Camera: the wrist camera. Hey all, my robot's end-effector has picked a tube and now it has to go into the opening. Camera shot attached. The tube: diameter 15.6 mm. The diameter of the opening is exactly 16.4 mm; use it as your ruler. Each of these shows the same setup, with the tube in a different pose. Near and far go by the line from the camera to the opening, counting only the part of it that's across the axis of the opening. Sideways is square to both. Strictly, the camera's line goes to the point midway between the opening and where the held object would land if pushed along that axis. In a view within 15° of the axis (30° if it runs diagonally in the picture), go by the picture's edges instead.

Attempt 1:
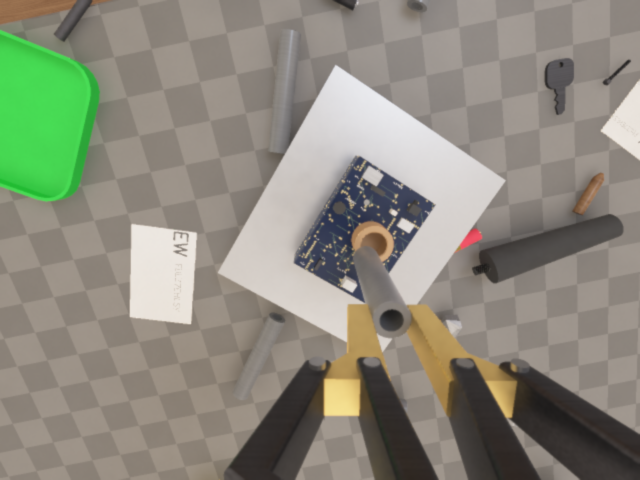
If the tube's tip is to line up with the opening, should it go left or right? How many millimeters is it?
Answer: 5 mm right

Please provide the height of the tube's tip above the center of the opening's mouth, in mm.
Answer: 1

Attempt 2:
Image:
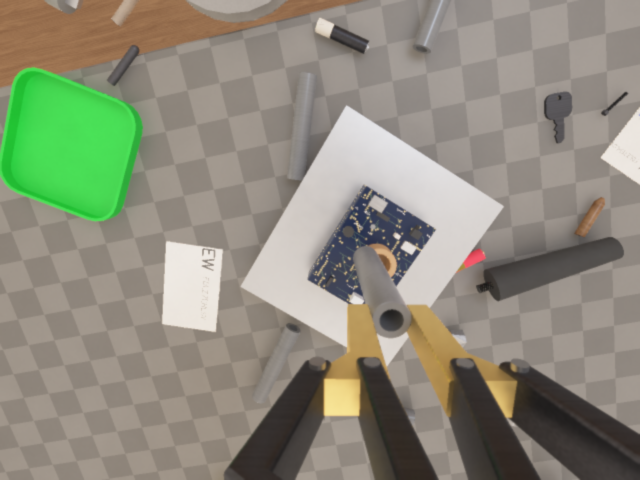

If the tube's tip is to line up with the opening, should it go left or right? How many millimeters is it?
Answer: 6 mm right

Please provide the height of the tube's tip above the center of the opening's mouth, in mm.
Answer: 23

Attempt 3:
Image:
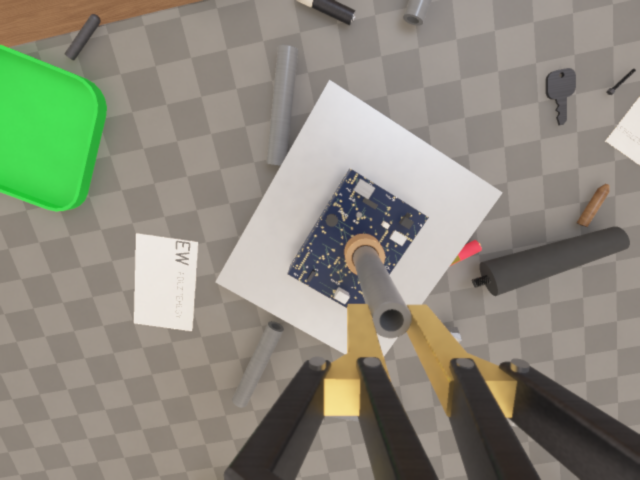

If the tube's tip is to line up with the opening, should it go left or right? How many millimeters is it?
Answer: 0 mm

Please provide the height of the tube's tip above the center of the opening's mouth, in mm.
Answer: 1

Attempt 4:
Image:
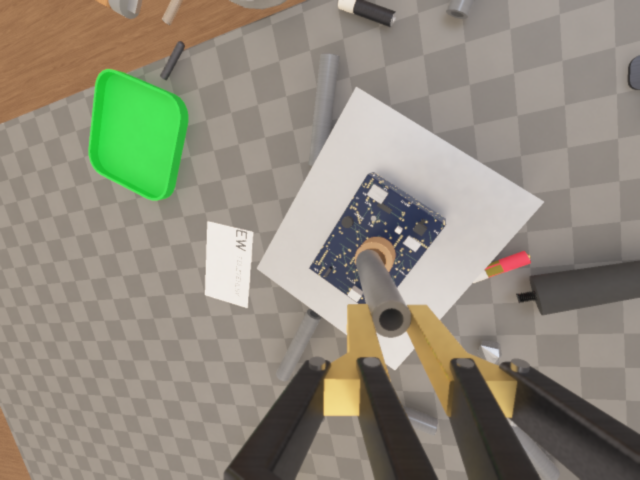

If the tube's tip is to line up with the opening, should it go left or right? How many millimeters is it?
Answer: 2 mm right

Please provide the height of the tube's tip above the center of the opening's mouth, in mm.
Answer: 9

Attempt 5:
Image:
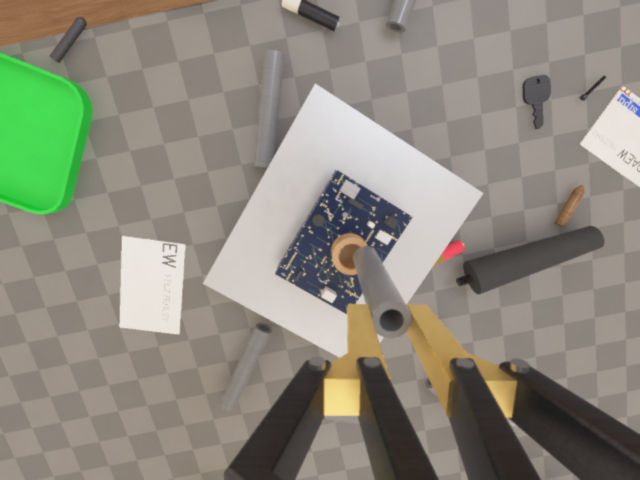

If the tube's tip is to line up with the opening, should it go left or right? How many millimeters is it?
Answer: 7 mm left

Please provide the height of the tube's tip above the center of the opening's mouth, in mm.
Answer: 5

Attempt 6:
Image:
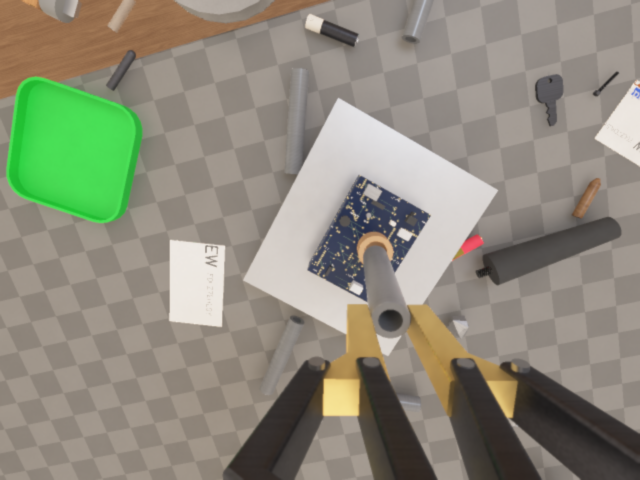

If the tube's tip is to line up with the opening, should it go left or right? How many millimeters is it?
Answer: 2 mm right

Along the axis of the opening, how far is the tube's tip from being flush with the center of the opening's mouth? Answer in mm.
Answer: Can't tell exactly at this size: roughly 24 to 50 mm. A closer look would help.

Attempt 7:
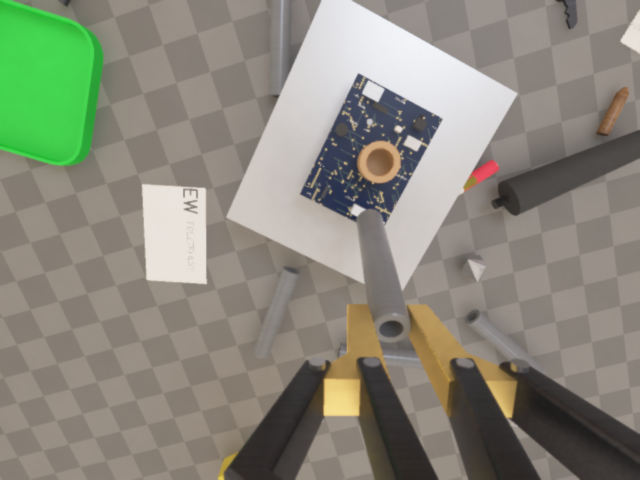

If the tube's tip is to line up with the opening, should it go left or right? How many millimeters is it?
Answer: 7 mm right

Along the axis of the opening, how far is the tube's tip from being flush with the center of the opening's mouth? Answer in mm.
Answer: Can't tell exactly from nearly end-on: roughly 3 to 26 mm. A side view would help.
